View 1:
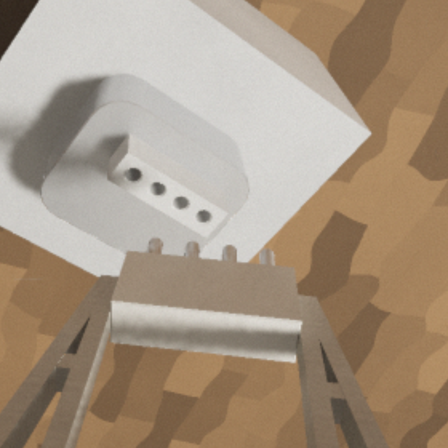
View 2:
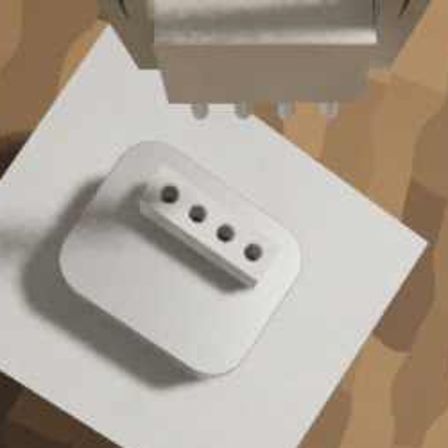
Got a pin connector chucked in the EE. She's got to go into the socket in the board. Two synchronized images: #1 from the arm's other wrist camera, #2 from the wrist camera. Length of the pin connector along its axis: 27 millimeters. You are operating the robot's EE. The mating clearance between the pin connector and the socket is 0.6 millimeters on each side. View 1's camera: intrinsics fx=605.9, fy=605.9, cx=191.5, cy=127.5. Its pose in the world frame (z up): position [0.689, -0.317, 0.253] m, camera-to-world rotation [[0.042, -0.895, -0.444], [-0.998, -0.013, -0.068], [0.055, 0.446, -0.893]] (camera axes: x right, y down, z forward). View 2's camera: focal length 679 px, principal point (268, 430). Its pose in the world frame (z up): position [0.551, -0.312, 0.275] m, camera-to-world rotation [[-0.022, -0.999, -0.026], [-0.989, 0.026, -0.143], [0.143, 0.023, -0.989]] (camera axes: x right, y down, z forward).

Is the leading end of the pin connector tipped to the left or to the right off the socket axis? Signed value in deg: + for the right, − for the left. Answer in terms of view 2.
+9

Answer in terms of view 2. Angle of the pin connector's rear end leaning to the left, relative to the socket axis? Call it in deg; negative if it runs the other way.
+9

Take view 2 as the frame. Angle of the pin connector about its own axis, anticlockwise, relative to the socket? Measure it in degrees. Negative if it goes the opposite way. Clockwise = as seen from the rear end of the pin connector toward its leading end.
+33

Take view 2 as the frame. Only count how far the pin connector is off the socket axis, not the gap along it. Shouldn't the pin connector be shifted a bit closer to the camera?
Yes

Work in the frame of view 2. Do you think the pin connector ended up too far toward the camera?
No

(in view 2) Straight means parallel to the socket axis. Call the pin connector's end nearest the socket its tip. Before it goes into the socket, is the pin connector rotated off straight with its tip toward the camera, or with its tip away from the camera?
It's rotated with its tip toward the camera.
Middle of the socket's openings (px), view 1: (168, 196)
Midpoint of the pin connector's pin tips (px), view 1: (211, 249)
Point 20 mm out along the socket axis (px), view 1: (170, 241)
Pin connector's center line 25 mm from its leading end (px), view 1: (204, 325)
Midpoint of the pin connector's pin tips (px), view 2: (264, 111)
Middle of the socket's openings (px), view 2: (211, 223)
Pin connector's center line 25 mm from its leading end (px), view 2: (263, 22)
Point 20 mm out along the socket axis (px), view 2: (216, 196)
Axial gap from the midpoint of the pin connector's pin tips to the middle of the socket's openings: 37.1 mm
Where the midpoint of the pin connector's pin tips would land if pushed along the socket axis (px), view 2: (243, 179)
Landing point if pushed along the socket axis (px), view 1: (199, 163)

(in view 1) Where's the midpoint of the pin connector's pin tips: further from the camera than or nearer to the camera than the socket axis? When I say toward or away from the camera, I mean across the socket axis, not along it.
Nearer

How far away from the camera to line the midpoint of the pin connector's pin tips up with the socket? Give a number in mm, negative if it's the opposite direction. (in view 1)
+9.8
